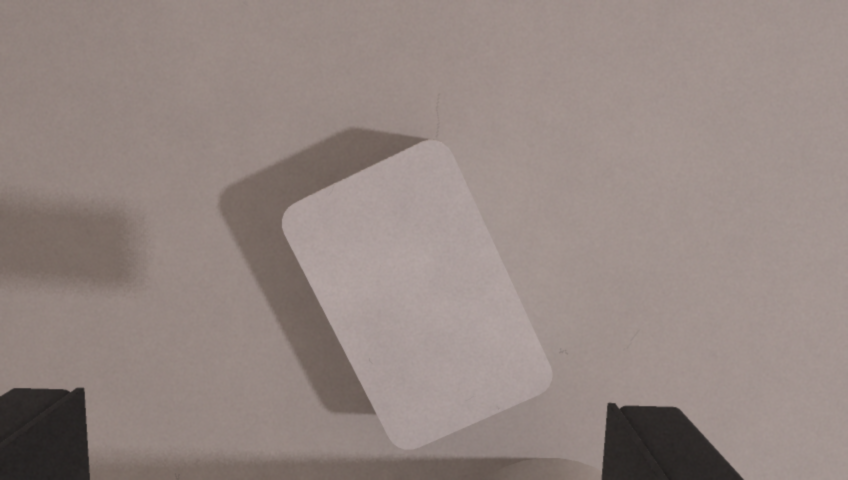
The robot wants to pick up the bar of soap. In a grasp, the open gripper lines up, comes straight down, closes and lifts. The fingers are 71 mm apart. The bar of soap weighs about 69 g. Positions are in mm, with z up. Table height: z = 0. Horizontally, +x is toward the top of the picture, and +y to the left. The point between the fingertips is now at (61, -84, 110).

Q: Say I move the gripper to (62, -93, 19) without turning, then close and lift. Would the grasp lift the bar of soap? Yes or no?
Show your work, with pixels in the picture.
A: Open fingertips: (291, 292) and (545, 299)
Their height above the table: 19 mm
Way in: clear.
The fingers overlap it by 4 mm from their tips.
Width at the pads: 65 mm
Once gripped, the pads press on it about 15° from head-on.
Weight: about 69 g
Center of mass: (420, 291), 1 mm horizontally from the middle of where it's gripped
The pads can hold that.
Answer: Yes
